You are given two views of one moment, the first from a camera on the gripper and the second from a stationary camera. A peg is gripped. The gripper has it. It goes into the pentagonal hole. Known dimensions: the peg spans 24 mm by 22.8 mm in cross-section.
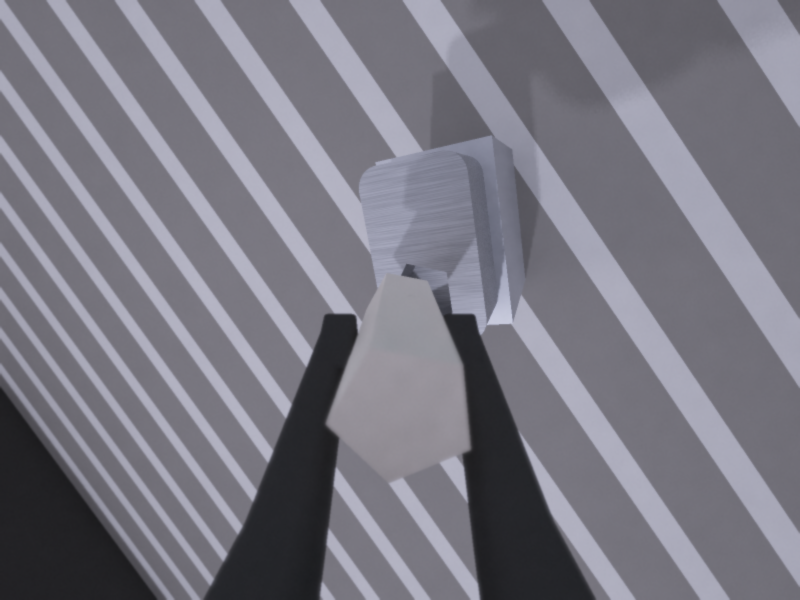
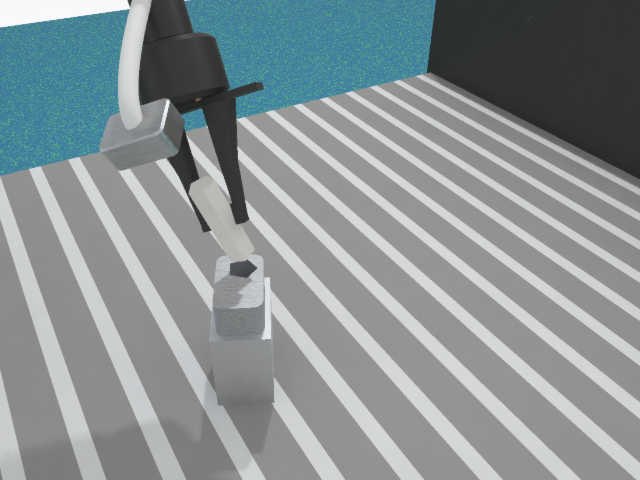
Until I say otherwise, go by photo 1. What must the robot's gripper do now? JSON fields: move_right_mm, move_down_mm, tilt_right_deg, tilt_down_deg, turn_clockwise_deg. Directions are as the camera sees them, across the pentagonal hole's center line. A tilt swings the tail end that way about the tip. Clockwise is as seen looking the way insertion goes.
{"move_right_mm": 1.6, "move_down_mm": 1.8, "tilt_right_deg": -21, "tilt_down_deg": 5, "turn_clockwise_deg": -3}
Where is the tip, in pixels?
(401, 304)
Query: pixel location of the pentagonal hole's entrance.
(422, 295)
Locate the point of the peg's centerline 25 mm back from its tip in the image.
(401, 323)
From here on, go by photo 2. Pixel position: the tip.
(242, 253)
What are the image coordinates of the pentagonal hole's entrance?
(242, 268)
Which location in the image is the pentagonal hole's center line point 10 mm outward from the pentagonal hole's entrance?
(241, 260)
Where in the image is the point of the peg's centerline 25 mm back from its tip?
(230, 233)
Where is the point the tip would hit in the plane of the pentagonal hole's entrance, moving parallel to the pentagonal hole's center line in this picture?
(243, 270)
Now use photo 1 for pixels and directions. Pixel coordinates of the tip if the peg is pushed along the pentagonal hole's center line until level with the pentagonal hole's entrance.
(418, 290)
